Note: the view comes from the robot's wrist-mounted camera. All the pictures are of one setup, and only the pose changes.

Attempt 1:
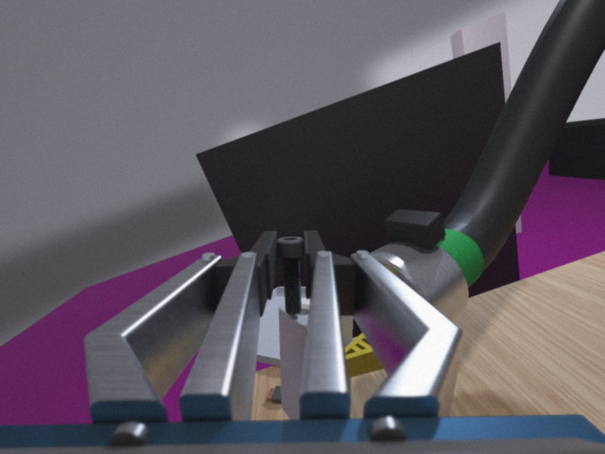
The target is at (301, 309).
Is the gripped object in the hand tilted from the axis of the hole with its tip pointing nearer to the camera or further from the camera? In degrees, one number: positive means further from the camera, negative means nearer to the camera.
-1
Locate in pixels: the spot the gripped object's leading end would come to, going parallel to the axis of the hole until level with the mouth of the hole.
(293, 315)
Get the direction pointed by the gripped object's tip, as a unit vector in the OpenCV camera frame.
[0.04, 0.99, 0.14]

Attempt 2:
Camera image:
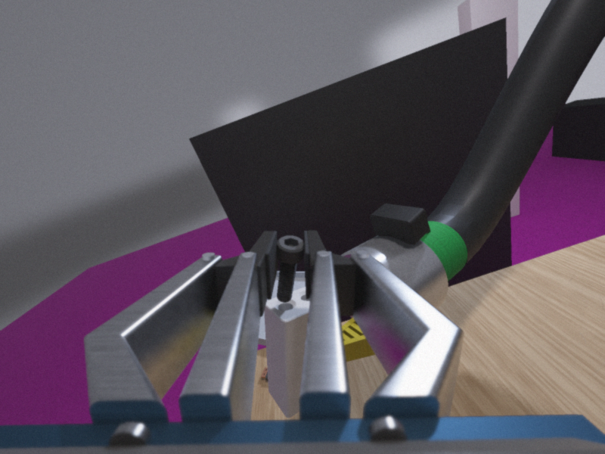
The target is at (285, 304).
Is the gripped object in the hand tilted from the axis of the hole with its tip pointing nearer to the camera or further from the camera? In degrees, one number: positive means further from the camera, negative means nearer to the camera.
18
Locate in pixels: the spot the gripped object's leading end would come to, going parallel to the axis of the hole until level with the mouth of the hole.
(284, 305)
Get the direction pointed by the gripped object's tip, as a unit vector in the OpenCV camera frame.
[-0.13, 0.85, 0.51]

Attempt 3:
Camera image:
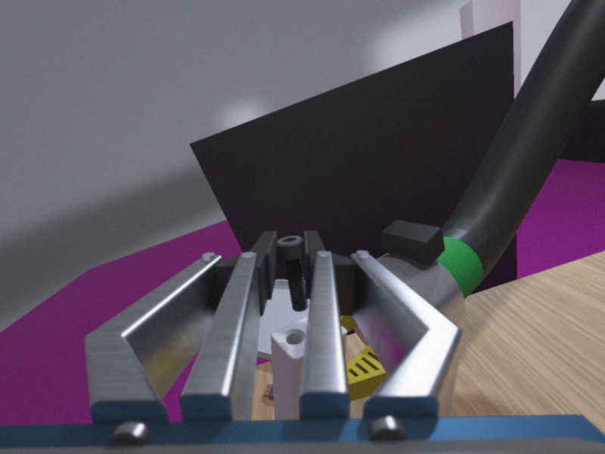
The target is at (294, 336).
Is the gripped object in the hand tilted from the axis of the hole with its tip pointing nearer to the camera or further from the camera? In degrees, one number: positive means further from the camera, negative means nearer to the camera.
0
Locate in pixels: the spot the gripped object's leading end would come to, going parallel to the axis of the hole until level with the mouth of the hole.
(300, 332)
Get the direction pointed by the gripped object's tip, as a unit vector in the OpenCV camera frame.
[0.14, 0.96, 0.25]

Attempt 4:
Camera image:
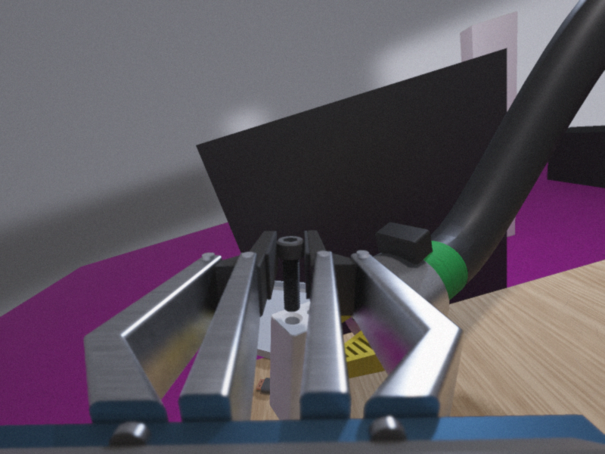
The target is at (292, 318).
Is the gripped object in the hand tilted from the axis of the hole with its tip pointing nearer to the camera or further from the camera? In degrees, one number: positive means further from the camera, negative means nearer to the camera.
2
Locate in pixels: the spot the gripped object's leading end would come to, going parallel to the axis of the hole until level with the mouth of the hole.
(291, 330)
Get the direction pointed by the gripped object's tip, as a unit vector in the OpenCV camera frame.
[0.01, 0.97, 0.25]

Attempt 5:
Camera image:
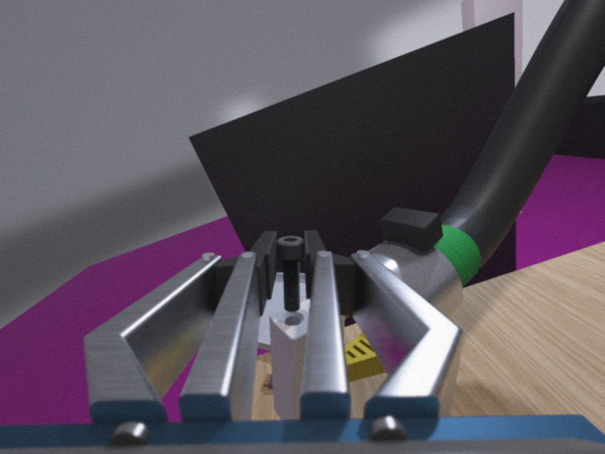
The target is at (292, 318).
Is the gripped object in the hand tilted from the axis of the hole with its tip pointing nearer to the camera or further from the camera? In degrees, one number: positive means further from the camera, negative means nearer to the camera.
0
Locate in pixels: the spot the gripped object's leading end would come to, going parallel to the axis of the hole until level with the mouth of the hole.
(292, 318)
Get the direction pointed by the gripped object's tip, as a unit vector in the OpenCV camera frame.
[0.01, 0.97, 0.25]

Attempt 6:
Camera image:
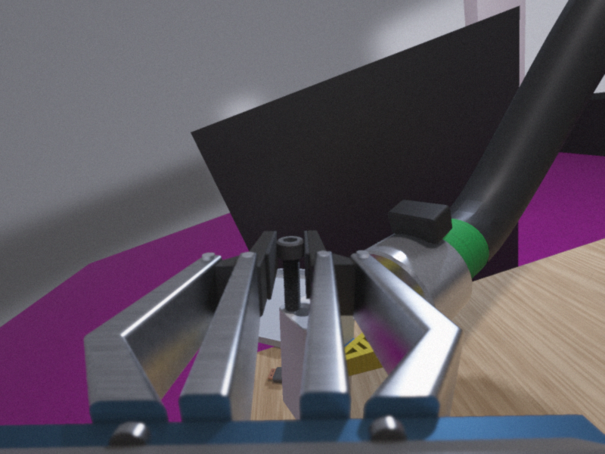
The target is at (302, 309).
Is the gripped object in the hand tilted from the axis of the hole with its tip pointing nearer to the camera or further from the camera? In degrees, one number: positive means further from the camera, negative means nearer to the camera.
0
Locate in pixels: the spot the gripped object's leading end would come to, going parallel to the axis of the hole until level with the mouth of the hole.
(292, 309)
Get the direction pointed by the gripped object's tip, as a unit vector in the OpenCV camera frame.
[0.02, 0.97, 0.26]

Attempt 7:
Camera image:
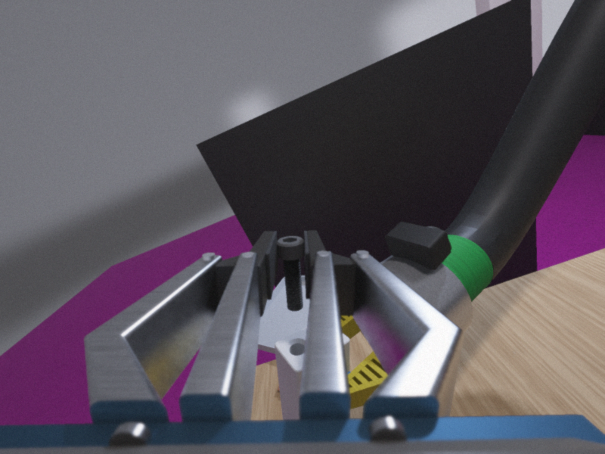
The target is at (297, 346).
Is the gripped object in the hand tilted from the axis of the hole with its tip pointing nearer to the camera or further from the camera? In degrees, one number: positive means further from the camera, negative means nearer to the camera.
0
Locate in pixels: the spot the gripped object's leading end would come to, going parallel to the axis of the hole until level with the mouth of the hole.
(298, 341)
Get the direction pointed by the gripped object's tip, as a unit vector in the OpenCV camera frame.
[0.06, 0.96, 0.28]

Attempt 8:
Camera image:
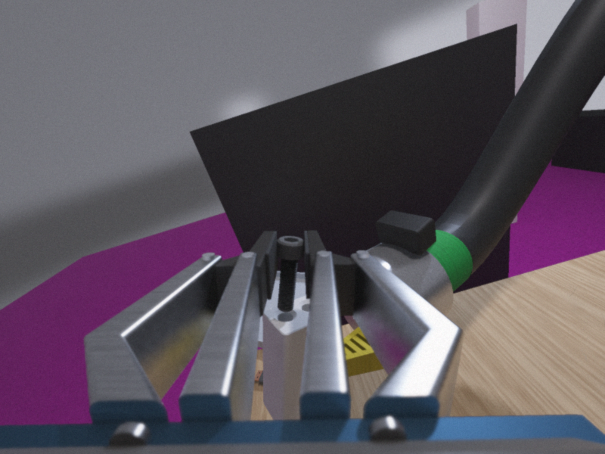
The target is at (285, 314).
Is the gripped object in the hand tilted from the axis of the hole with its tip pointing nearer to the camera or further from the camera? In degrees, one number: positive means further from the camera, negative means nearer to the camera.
0
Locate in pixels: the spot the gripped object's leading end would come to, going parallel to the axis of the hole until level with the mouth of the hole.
(285, 317)
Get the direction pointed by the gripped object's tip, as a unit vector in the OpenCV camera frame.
[-0.09, 0.96, 0.25]
